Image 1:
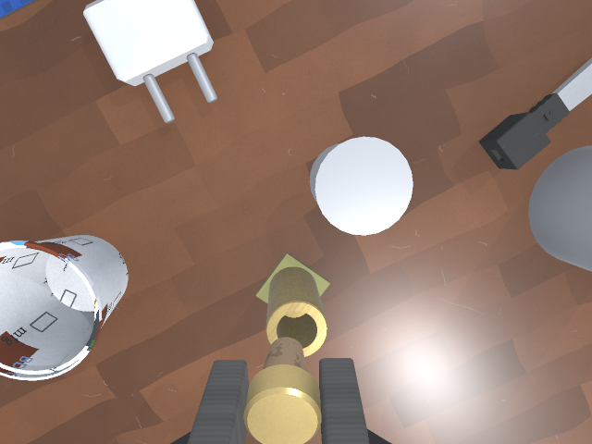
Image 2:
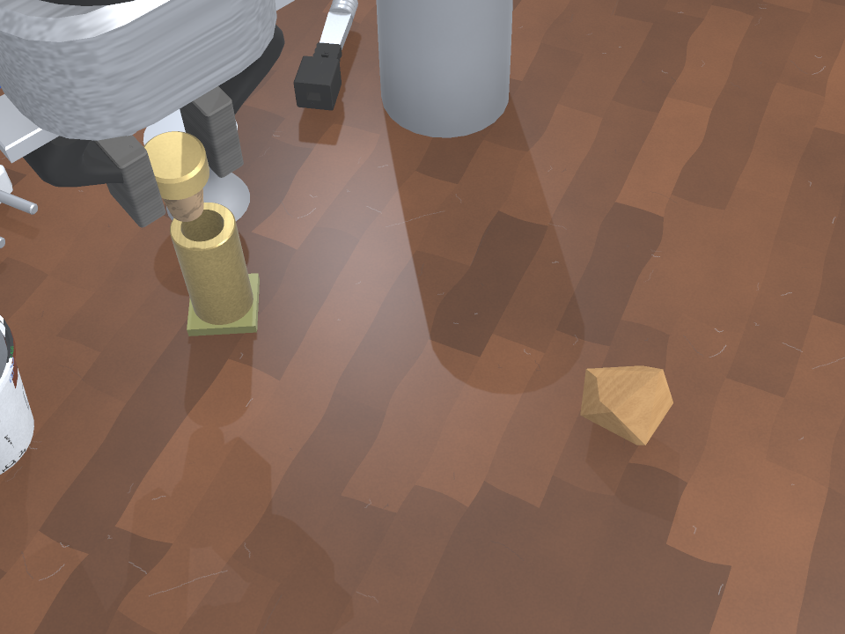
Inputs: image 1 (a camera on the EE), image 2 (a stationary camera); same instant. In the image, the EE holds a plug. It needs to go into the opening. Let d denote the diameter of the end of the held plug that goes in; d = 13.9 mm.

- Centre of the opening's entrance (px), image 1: (296, 330)
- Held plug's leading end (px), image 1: (286, 351)
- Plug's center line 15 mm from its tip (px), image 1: (284, 386)
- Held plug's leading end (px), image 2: (186, 207)
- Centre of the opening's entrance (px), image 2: (202, 225)
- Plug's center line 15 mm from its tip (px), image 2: (178, 179)
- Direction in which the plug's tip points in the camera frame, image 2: [-0.03, 0.49, 0.87]
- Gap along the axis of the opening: 12 mm
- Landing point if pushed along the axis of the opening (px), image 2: (194, 233)
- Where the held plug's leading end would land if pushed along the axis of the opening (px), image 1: (285, 333)
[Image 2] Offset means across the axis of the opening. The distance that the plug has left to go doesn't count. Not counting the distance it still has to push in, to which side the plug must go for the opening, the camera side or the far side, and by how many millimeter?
To the far side, 2 mm.
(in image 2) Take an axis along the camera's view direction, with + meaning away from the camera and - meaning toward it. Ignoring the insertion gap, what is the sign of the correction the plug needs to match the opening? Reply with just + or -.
+
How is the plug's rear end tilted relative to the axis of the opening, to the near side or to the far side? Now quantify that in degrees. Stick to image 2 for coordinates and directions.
8.7° to the near side
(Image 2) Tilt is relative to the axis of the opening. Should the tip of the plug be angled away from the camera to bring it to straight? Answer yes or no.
no
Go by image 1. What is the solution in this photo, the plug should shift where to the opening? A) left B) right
B
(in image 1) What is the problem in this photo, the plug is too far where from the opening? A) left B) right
A
